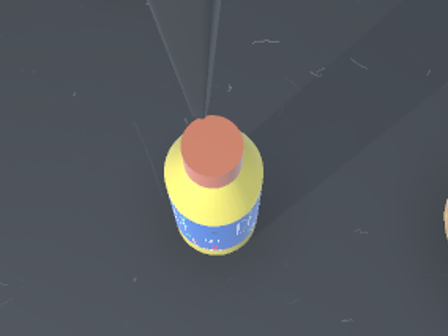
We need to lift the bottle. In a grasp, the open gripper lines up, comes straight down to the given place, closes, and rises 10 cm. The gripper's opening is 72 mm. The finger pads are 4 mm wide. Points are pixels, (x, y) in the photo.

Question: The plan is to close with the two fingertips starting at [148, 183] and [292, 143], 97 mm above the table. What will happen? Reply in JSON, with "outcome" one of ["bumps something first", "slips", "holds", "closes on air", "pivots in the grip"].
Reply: {"outcome": "holds"}
